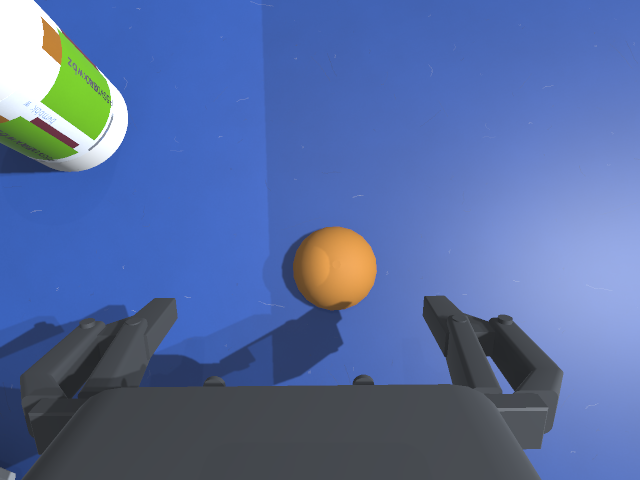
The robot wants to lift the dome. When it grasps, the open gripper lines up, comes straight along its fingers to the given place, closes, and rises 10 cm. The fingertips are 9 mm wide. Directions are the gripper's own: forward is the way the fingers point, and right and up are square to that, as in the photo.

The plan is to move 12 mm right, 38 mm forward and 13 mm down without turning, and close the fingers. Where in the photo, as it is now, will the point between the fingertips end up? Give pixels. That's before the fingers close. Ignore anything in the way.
[329, 297]

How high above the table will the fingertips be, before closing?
11 mm

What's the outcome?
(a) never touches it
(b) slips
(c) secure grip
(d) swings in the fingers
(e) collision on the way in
b
